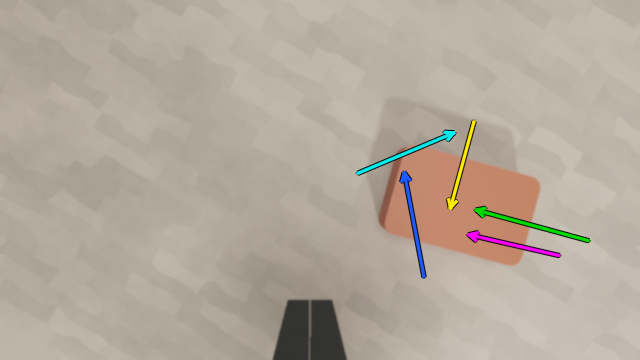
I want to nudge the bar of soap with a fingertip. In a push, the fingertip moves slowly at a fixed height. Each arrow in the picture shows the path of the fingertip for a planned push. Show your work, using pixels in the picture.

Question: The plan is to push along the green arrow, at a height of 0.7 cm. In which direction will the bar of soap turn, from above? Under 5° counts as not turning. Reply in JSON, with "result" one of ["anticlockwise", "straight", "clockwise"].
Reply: Center of mass: (455, 204)
Path: (588, 240) to (476, 210)
The line of the push goes through the center of mass.
That leaves almost no lever to turn it.
Answer: {"result": "straight"}
